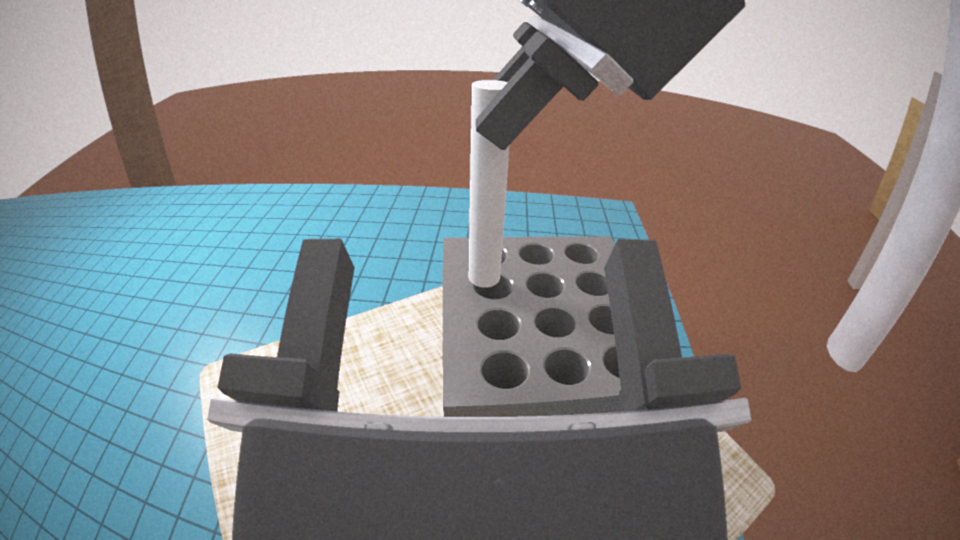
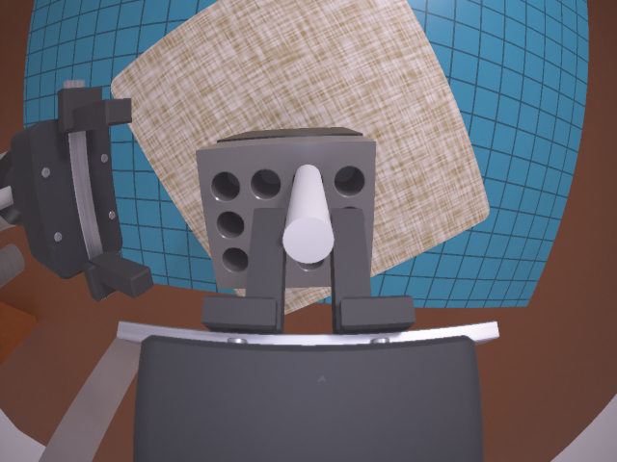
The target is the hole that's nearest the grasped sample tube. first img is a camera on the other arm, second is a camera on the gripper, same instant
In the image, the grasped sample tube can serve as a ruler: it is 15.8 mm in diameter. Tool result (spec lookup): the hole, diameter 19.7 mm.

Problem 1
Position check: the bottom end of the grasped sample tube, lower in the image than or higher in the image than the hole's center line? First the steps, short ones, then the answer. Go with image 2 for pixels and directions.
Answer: Tip at [307, 176], hole at [307, 182]
Gap along the axis ≈ 4.5 mm
Pushed straight in, it lands at [307, 175]
Its miss has a component of 7.6 px toward the top of the picture
Scale that way ≈ 1.53 px/mm
Offset = 7.6 / 1.53 = 5.0 mm
=> Higher
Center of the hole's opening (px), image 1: [493, 285]
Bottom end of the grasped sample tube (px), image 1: [484, 278]
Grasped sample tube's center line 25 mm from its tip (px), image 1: [486, 237]
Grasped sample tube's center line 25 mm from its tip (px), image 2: [307, 186]
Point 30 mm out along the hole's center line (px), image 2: [307, 195]
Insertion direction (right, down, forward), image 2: [0.00, -0.38, 0.93]
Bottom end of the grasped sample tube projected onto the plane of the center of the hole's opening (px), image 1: [483, 285]
